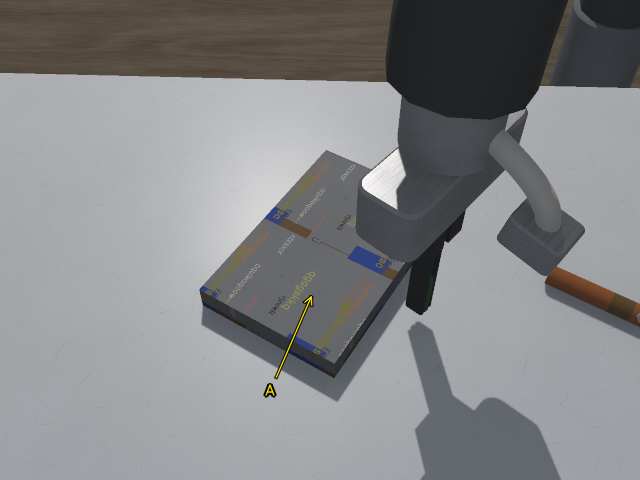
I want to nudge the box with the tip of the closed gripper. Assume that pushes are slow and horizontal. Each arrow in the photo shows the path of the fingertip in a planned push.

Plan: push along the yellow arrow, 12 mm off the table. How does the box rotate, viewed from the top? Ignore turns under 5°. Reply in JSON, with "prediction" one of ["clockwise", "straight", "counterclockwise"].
{"prediction": "straight"}
